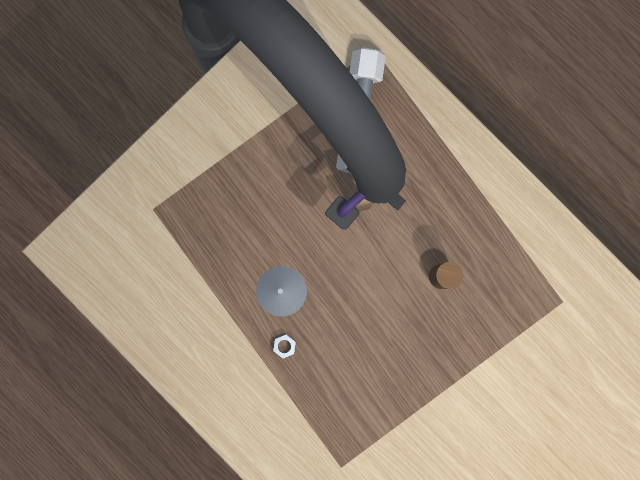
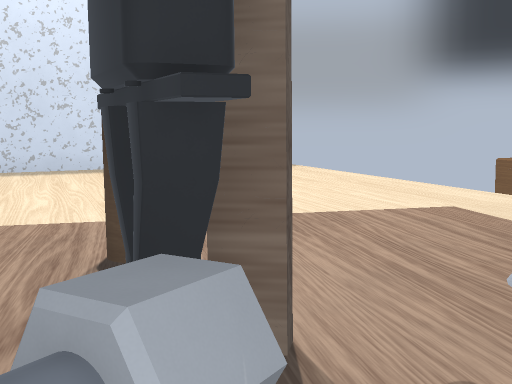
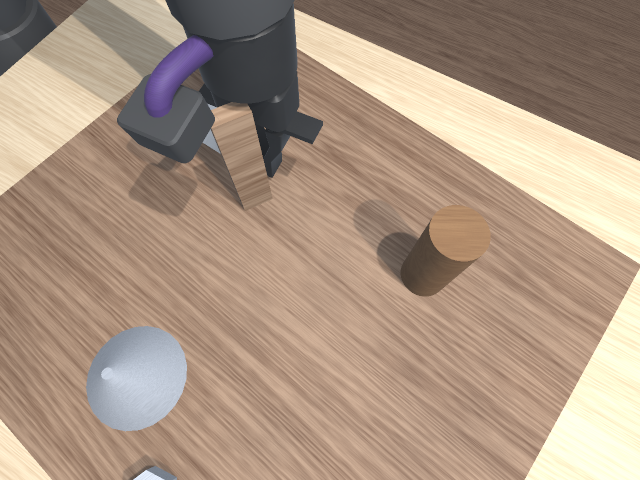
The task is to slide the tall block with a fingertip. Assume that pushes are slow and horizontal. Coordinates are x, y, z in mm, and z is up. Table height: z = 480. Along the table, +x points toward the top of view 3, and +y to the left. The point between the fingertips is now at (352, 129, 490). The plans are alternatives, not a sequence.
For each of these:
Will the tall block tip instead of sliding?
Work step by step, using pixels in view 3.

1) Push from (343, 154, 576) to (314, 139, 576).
Center of mass: (244, 163)
Path: (223, 113) to (241, 147)
The push is 96 mm up, and the edge of the base is 7 mm past the center of mass.
Tipping takes table friction over about 0.1, and most tables have more.
Answer: Yes.

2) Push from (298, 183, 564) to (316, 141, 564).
Center of mass: (244, 163)
Path: (181, 176) to (242, 155)
The push is 84 mm up, and the edge of the base is 15 mm past the center of mass.
Tipping takes table friction over about 0.2, and most tables have more.
Answer: Yes.
